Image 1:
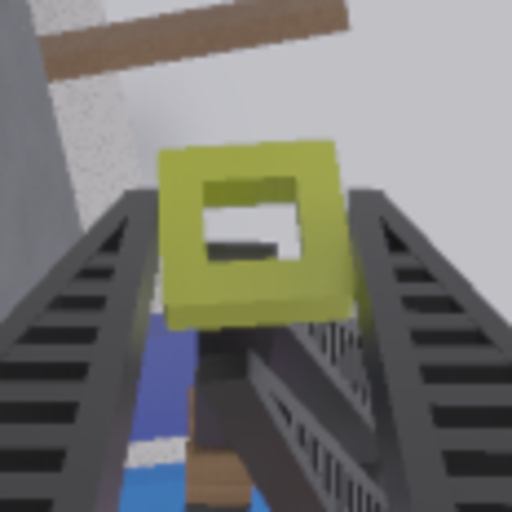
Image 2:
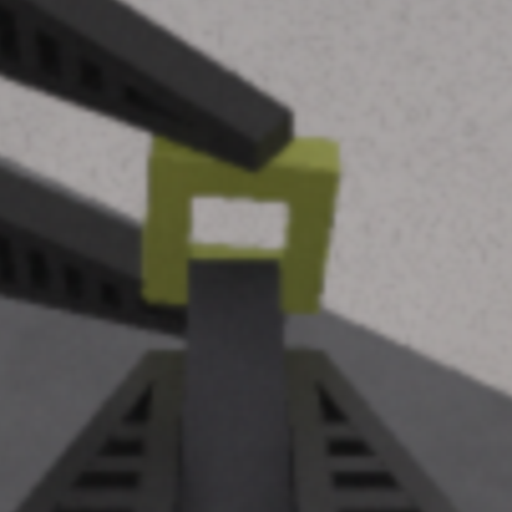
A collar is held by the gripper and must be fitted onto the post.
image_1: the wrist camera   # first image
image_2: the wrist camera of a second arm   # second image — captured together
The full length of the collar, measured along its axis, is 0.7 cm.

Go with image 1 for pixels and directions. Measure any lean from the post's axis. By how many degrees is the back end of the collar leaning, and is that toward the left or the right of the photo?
4°, toward the left.
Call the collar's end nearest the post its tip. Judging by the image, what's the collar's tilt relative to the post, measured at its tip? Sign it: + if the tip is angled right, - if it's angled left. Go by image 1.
4°
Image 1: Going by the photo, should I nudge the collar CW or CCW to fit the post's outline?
Nudge it 4° CW.
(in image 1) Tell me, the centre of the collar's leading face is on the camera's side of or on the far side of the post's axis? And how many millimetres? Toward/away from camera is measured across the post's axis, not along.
1 mm to the far side
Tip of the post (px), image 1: [238, 272]
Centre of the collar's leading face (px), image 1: [252, 245]
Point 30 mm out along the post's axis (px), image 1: [251, 147]
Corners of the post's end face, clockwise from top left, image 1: [207, 243], [270, 245], [270, 302], [206, 300]
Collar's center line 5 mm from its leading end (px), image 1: [252, 224]
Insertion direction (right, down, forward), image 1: [-0.03, 0.53, 0.85]
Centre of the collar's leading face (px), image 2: [237, 239]
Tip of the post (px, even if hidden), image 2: [234, 285]
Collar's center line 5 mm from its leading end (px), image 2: [239, 215]
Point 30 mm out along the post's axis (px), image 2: [233, 135]
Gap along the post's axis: 7 mm
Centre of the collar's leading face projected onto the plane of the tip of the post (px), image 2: [237, 276]
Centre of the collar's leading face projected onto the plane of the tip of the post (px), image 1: [249, 269]
